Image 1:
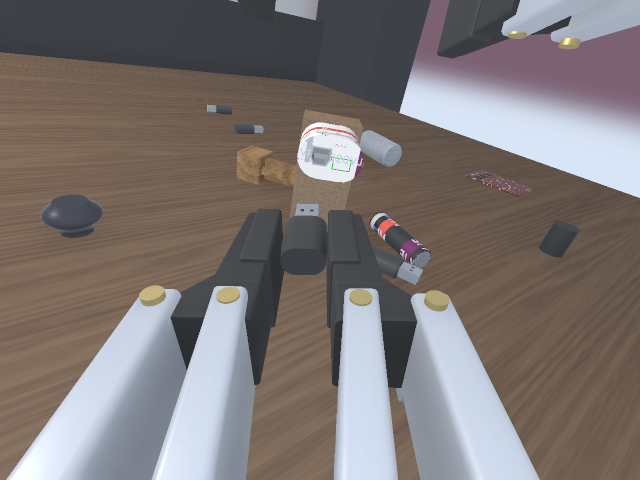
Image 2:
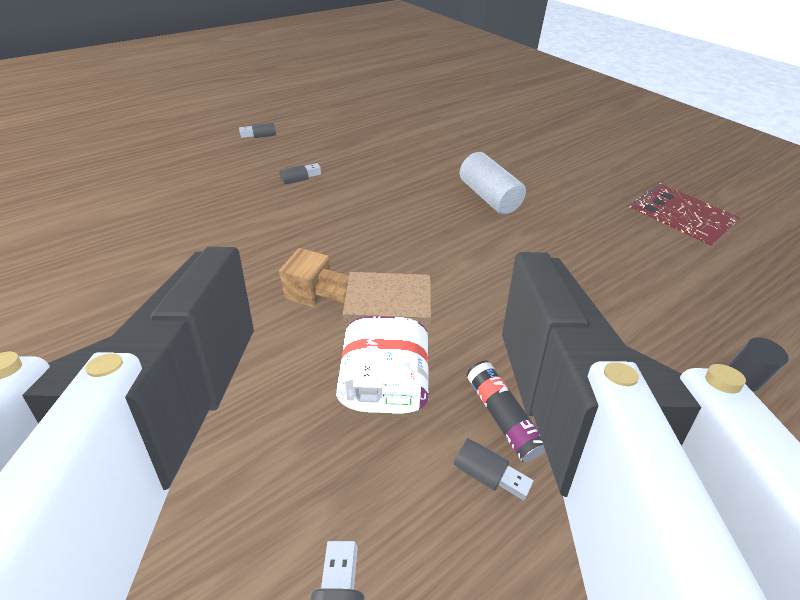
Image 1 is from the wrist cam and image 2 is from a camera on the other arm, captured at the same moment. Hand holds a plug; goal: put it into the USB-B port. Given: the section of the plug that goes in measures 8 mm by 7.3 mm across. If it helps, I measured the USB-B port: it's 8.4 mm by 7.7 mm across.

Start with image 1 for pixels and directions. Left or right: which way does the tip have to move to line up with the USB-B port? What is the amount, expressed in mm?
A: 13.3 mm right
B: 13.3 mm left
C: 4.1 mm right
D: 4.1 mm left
C
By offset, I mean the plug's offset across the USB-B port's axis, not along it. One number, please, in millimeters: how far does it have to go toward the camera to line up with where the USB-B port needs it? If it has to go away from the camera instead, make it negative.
+7.4 mm
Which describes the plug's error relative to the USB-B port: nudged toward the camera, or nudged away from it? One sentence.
It's nudged away from the camera.
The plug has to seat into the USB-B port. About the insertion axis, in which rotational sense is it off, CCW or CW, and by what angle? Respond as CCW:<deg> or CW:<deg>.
CCW:9
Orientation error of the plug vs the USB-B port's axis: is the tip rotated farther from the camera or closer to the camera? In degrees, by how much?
0°
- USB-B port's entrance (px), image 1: (320, 156)
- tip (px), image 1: (307, 212)
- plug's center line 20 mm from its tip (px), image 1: (305, 239)
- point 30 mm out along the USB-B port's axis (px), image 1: (320, 179)
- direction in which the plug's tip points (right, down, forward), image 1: [0.01, -0.53, 0.85]
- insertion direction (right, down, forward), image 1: [0.01, -0.53, 0.85]
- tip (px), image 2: (343, 544)
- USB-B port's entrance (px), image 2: (367, 394)
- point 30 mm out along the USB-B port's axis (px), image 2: (359, 479)
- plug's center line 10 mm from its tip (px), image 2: (339, 584)
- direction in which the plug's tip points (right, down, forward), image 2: [0.04, -0.70, 0.71]
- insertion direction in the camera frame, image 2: [0.04, -0.70, 0.71]
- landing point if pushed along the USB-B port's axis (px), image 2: (359, 406)
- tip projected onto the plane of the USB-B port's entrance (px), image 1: (311, 170)
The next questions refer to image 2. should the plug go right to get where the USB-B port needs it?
yes
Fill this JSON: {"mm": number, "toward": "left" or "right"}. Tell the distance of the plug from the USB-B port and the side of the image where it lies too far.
{"mm": 2.6, "toward": "left"}
